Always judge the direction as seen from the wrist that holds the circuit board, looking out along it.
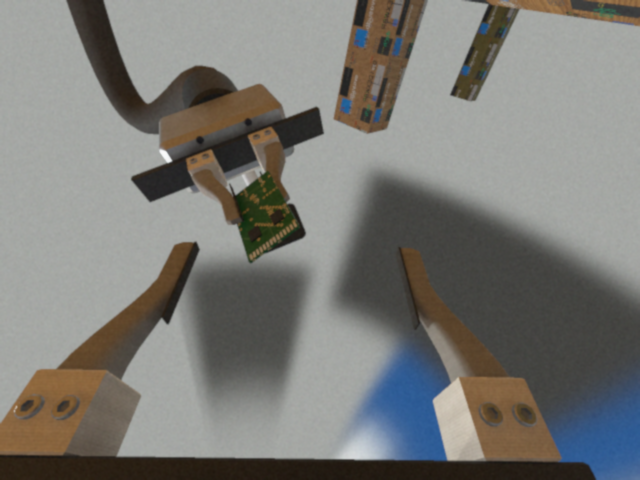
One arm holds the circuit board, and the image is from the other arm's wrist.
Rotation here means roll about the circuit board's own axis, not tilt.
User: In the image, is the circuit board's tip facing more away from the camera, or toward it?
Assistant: Toward
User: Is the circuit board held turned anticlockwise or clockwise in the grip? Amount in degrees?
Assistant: Clockwise, 18 degrees
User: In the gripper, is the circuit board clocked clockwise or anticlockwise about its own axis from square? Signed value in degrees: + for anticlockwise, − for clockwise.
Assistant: -18
